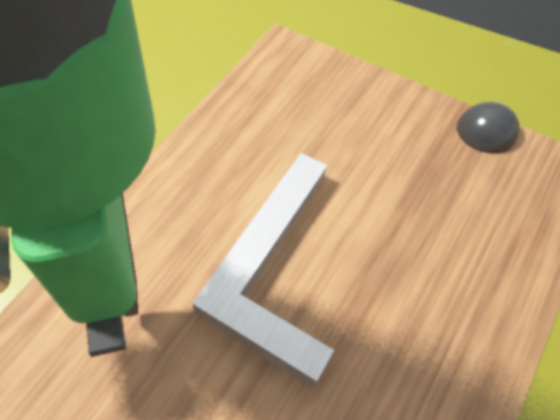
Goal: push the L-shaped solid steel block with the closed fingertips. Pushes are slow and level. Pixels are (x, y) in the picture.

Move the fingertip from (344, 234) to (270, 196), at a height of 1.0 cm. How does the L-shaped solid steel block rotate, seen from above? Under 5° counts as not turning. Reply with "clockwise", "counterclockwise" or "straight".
counterclockwise
